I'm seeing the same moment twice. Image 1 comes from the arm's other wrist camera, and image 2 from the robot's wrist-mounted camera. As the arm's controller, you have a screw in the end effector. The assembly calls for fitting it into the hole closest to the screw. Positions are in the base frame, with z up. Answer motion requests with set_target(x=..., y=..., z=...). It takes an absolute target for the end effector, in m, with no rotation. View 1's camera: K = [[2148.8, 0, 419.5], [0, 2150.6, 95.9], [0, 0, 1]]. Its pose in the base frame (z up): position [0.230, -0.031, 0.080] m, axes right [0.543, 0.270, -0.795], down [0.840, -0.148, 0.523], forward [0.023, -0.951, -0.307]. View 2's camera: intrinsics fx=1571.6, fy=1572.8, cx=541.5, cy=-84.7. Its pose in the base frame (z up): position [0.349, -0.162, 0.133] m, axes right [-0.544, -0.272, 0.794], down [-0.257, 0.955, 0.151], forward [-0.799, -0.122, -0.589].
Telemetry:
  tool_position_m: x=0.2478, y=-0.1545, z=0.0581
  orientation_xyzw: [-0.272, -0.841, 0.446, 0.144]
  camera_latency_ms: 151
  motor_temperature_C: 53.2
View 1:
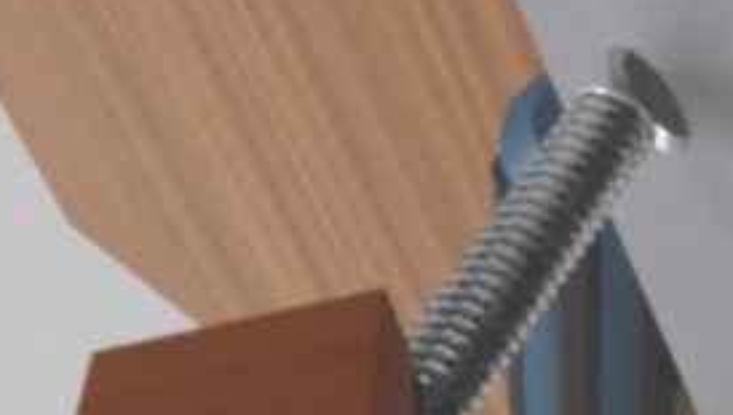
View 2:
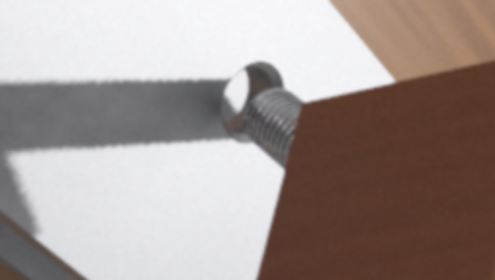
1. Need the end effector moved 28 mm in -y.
set_target(x=0.2478, y=-0.1825, z=0.0581)
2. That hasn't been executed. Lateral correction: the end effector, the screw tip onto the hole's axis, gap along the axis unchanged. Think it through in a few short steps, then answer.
Now at x=0.2478, y=-0.1545, z=0.0581
Move by x=0.0003, y=-0.0008, z=0.0000
x: 0.2478 + 0.0003 = 0.2481
y: -0.1545 - 0.0008 = -0.1553
z: 0.0581 + 0.0000 = 0.0581
So: set_target(x=0.2481, y=-0.1553, z=0.0581)
